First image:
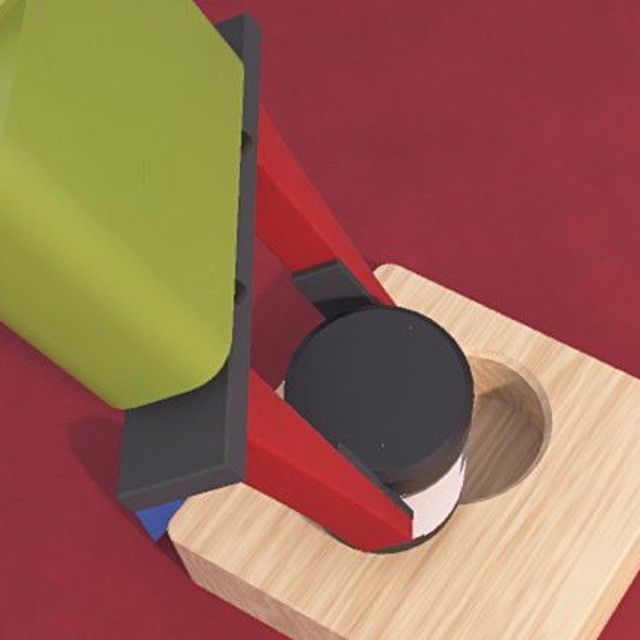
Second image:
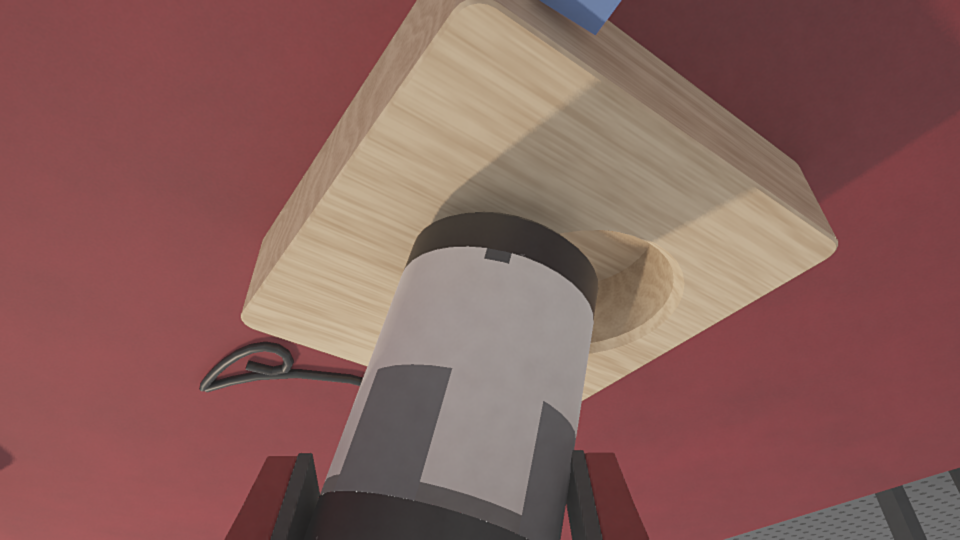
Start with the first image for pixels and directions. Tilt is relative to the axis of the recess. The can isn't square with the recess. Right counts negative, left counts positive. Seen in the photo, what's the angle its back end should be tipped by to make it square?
4°

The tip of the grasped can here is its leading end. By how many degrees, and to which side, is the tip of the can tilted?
4° to the left

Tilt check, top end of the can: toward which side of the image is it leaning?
Right

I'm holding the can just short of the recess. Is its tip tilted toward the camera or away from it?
Away from the camera.

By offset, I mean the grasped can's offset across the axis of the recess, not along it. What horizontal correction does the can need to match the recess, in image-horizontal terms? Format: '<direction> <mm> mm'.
right 21 mm

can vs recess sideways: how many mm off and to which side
21 mm, left

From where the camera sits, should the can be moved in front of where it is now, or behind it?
behind
